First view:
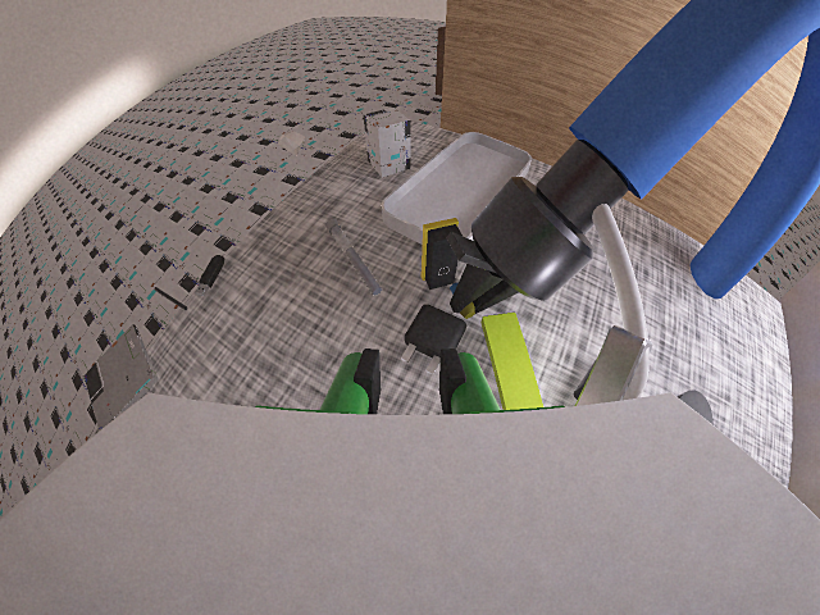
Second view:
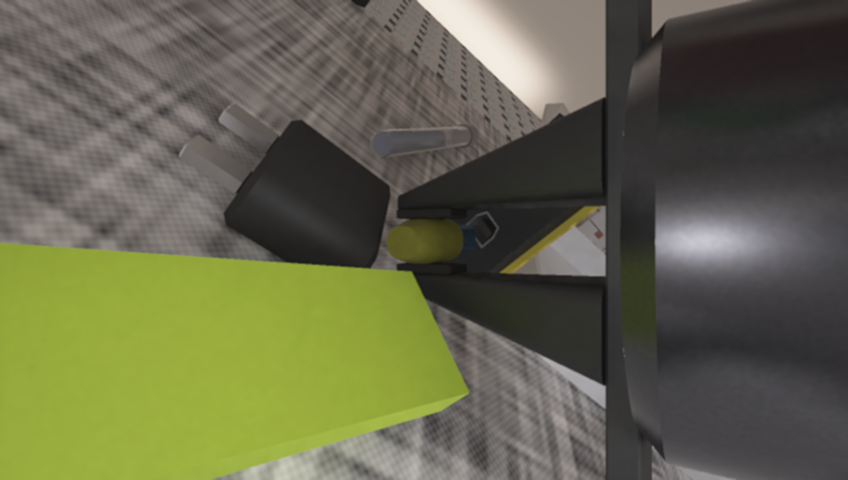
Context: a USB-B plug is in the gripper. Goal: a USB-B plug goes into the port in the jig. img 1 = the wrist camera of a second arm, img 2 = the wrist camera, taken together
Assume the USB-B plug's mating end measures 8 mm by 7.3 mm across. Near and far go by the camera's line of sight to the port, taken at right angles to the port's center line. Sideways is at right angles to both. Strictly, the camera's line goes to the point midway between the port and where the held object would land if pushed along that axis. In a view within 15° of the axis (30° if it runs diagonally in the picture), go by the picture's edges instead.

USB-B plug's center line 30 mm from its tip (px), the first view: [469, 315]
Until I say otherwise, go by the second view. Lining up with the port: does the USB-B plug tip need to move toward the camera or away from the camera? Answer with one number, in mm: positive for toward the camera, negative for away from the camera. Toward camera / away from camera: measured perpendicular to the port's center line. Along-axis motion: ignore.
-2.6
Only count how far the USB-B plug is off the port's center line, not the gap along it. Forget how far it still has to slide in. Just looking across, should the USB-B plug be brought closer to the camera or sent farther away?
farther away
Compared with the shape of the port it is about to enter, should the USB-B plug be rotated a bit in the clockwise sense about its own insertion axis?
No
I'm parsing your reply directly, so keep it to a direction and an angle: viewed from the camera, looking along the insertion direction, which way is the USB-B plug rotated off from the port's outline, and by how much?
clockwise 36.8°
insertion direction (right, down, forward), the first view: [-0.31, -0.82, 0.49]
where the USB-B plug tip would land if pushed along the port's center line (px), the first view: [447, 269]
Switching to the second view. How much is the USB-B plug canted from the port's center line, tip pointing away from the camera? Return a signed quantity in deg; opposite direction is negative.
0.0
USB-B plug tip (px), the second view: [464, 238]
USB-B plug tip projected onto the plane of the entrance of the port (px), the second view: [490, 236]
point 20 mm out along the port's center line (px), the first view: [452, 289]
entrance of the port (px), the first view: [443, 271]
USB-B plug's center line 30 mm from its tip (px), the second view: [402, 242]
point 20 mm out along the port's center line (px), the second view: [451, 229]
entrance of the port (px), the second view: [483, 228]
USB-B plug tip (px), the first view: [455, 285]
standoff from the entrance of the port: 17.2 mm
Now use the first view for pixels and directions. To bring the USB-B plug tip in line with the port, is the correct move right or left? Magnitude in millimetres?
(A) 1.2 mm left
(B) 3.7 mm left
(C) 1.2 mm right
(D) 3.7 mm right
B
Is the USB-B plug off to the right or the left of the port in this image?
The right
